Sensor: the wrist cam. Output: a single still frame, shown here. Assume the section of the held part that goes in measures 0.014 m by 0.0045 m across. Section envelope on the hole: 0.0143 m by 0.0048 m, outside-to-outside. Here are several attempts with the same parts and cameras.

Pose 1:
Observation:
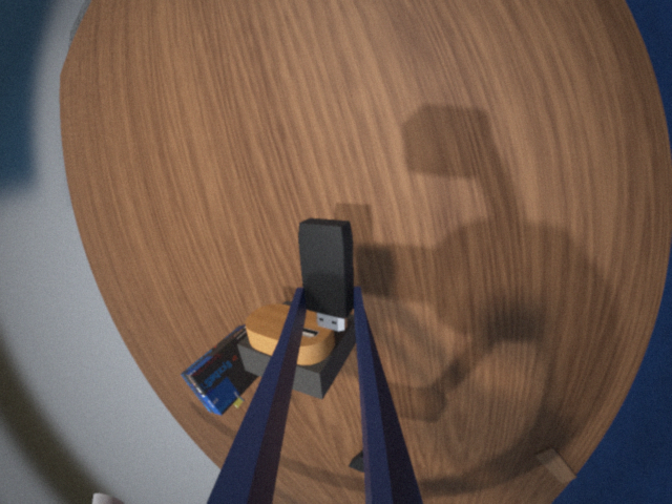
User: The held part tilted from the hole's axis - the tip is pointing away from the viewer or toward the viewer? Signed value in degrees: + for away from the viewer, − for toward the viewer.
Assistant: 0
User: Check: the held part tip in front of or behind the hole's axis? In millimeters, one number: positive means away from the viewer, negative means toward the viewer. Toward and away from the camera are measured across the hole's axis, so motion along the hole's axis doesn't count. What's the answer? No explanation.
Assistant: -7
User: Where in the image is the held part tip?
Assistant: [330, 326]
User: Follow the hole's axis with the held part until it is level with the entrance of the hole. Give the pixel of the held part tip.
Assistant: [331, 337]
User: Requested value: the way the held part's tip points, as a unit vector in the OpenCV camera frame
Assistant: [0.04, 0.94, 0.33]

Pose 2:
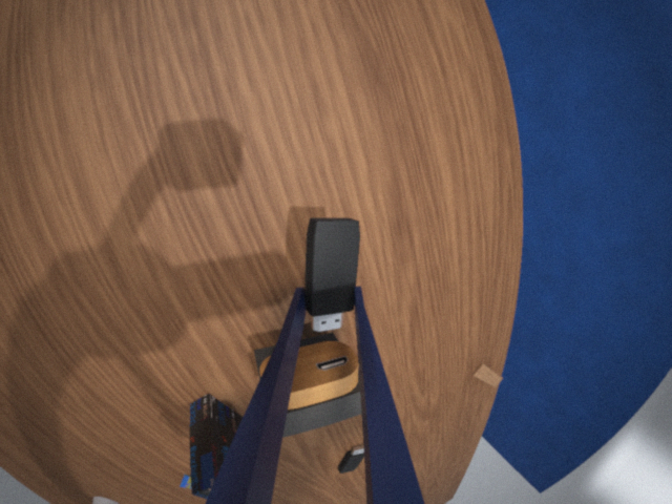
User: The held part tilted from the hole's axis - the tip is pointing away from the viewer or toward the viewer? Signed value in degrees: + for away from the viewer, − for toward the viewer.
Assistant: -5
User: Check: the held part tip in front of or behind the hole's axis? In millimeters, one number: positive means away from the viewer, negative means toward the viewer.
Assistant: +3
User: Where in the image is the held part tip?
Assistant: [328, 327]
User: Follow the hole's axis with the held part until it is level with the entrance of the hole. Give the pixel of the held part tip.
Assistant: [330, 359]
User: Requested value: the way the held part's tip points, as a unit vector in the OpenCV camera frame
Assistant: [-0.06, 0.97, 0.22]

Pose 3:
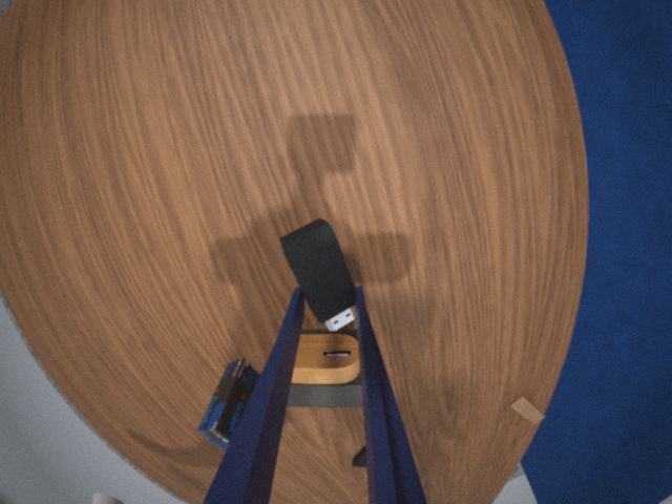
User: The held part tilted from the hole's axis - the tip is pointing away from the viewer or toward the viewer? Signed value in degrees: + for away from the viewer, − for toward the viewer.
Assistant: +8
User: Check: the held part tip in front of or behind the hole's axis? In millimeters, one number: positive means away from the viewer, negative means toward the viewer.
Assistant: -8
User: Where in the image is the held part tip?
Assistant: [342, 322]
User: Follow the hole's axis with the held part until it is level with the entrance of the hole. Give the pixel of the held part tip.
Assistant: [343, 363]
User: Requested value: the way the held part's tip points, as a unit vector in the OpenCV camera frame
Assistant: [0.32, 0.85, 0.42]

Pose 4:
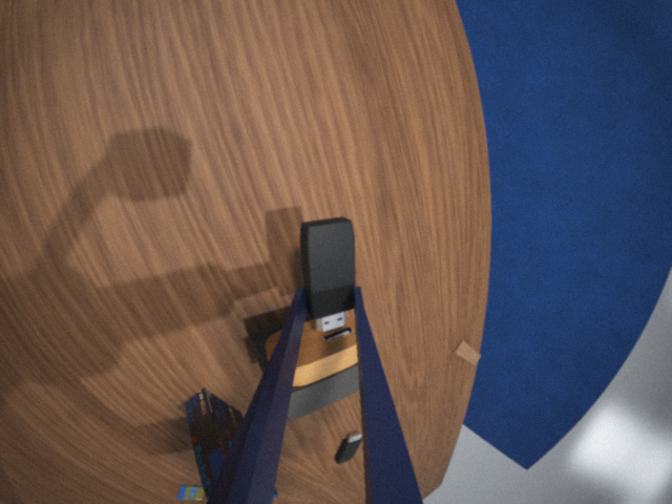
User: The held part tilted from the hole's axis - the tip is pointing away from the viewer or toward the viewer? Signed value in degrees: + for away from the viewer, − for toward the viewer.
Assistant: 0
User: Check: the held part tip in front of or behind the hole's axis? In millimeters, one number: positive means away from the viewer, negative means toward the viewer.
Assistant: -3
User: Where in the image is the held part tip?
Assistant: [331, 326]
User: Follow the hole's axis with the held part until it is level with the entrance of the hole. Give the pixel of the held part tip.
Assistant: [332, 338]
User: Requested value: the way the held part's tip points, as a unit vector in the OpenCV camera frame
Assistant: [0.04, 0.95, 0.32]

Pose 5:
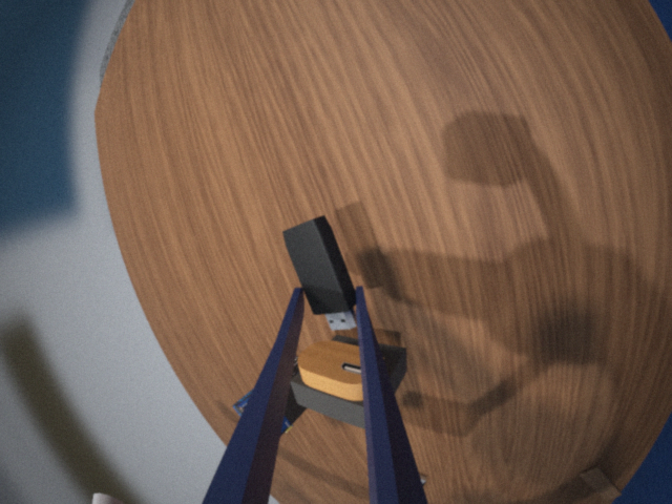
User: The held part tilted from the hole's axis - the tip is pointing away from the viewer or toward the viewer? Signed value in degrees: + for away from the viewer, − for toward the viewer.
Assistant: -9
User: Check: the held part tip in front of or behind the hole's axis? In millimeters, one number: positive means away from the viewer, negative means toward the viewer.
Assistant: -3
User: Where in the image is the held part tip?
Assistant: [343, 327]
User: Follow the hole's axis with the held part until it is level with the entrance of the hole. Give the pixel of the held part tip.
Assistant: [350, 373]
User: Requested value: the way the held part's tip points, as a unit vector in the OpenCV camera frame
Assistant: [0.35, 0.93, 0.09]

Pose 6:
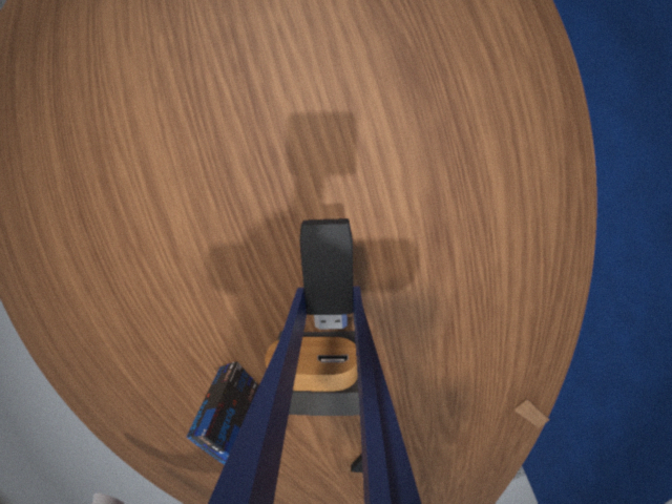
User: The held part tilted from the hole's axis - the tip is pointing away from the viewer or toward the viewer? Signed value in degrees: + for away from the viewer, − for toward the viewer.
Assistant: 0
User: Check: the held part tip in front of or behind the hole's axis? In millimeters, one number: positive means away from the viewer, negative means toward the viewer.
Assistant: 0
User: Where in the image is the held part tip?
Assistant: [331, 326]
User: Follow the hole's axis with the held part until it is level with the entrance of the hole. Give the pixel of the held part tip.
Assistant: [332, 358]
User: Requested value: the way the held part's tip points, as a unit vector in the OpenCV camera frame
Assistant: [0.04, 0.95, 0.32]

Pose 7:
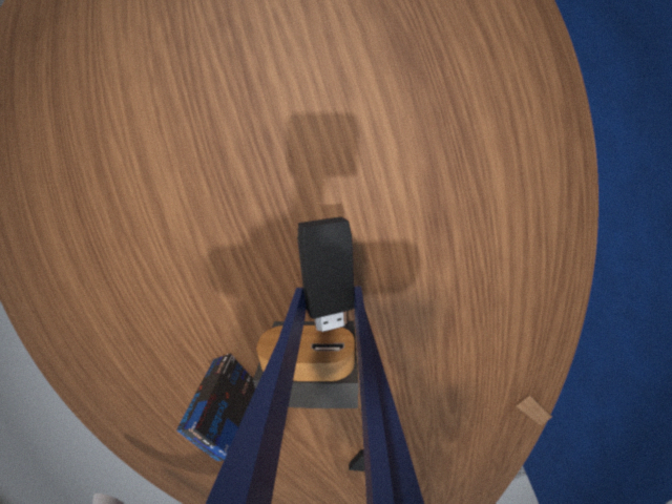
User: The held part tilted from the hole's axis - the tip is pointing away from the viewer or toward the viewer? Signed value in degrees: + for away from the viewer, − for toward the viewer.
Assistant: 0
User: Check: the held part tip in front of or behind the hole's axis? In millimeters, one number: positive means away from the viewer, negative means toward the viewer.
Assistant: +1
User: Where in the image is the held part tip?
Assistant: [331, 326]
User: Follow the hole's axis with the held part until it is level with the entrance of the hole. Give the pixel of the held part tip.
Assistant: [332, 345]
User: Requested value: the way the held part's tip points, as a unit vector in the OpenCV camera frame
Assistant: [0.06, 0.95, 0.32]

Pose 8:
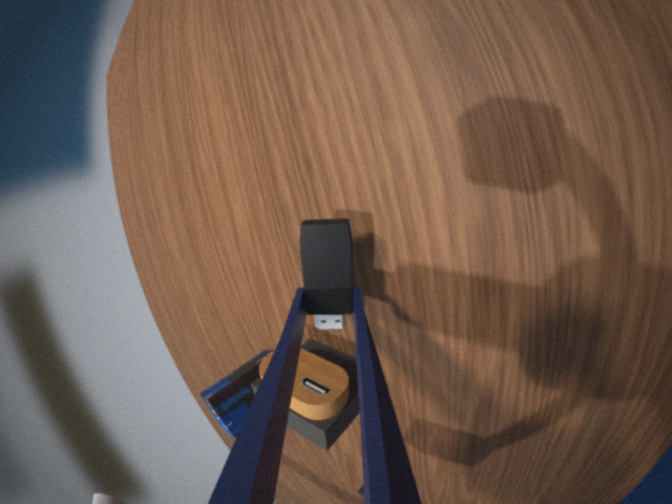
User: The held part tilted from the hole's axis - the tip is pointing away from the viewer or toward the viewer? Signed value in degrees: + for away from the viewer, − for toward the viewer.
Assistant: 0
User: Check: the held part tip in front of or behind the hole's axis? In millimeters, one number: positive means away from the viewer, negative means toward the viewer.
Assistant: +13
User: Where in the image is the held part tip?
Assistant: [331, 326]
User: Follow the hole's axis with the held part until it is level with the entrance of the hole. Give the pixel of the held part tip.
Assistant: [333, 365]
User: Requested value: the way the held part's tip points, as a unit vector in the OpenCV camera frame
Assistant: [0.04, 0.95, 0.32]
